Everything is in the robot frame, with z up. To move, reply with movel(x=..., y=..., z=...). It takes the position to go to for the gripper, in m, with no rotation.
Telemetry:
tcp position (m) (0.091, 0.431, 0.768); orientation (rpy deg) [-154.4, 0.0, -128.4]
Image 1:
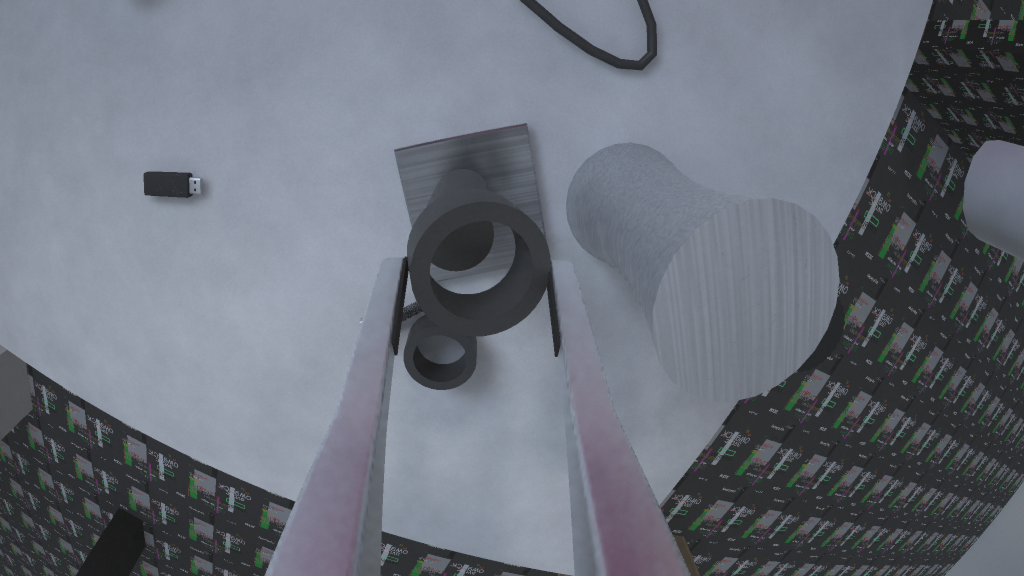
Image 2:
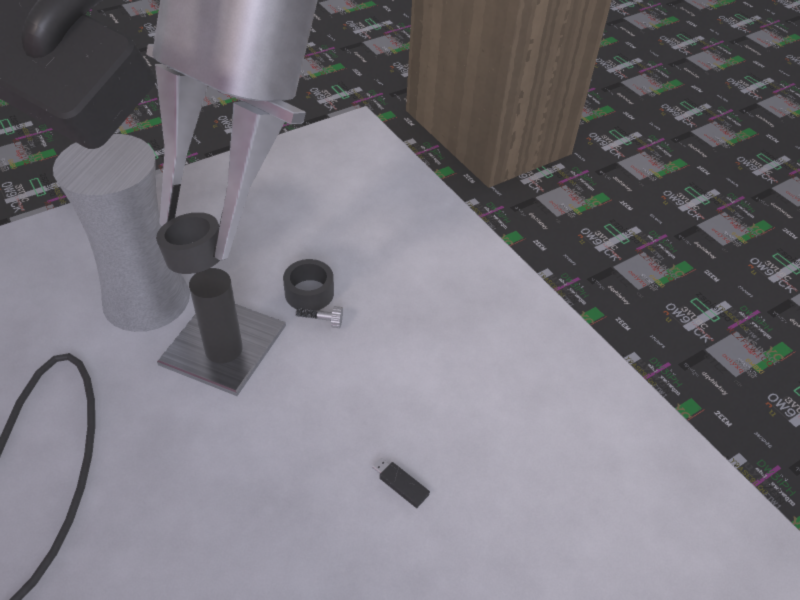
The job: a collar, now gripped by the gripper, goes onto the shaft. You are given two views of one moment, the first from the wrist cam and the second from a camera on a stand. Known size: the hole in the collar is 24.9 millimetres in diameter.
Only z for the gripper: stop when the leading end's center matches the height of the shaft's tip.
movel(x=0.091, y=0.431, z=0.747)
